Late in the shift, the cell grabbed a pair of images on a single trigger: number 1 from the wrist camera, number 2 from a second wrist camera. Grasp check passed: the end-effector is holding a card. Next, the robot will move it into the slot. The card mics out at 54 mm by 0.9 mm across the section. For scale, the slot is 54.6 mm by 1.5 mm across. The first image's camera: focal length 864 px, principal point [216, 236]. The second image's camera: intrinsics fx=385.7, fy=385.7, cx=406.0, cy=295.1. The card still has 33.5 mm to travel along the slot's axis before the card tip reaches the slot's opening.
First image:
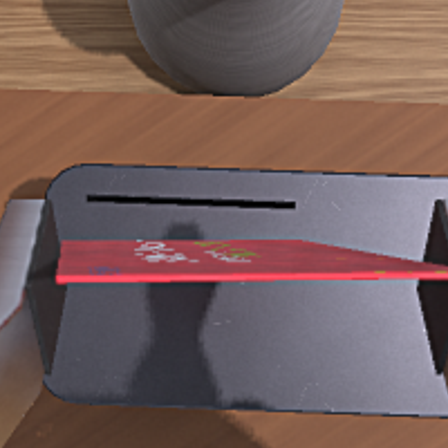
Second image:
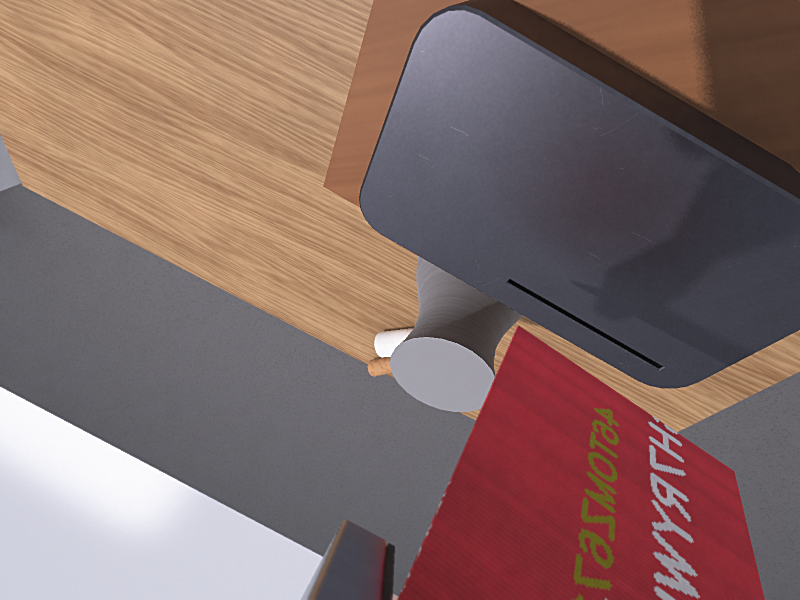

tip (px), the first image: [184, 242]
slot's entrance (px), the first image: [190, 201]
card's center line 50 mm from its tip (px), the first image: [224, 257]
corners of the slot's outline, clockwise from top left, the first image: [90, 195], [291, 202], [291, 208], [90, 201]
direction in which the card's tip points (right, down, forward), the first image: [-0.17, -0.04, 0.98]
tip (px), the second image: [620, 395]
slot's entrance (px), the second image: [585, 325]
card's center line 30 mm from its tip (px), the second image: [615, 517]
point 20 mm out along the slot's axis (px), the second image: [586, 374]
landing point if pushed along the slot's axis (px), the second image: [611, 302]
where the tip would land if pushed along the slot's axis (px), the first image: [190, 245]
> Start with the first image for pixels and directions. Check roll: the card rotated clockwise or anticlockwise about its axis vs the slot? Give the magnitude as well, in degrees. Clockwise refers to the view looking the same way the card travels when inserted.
anticlockwise, 2 degrees
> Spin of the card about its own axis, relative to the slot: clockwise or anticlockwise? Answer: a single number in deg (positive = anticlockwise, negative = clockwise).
+2
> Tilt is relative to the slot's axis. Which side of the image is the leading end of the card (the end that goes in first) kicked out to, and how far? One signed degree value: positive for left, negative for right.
10°
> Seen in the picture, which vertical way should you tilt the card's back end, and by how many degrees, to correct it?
Up, 4°
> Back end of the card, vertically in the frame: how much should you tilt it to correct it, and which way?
4°, up
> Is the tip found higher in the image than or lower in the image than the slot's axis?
lower
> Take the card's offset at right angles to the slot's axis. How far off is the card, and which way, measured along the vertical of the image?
11 mm toward the bottom
